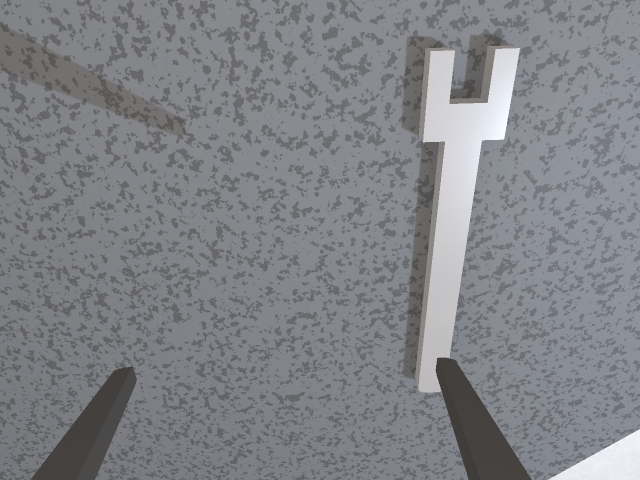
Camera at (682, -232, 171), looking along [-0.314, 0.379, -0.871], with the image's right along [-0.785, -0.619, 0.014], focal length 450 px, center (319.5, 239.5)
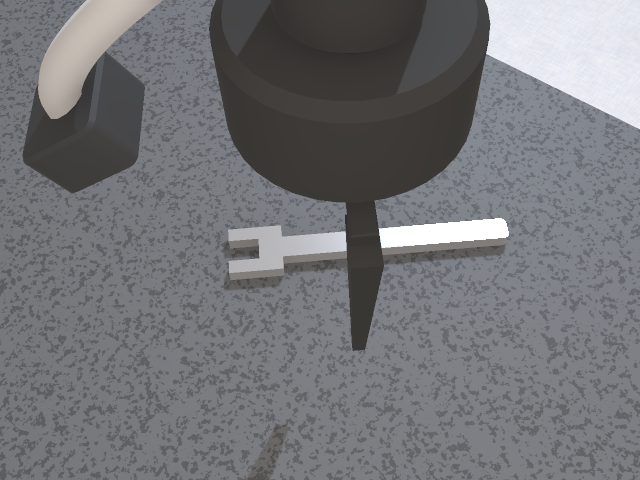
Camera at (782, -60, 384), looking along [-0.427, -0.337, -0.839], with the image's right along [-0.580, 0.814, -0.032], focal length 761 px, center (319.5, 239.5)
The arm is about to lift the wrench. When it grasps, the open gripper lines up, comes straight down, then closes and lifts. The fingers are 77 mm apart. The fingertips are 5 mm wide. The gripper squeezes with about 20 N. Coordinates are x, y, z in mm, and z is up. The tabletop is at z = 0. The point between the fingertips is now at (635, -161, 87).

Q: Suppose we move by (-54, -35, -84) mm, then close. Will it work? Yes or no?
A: Yes

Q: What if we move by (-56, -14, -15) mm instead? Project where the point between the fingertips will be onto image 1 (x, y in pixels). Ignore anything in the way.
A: (460, 387)

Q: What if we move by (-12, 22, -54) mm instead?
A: (283, 312)
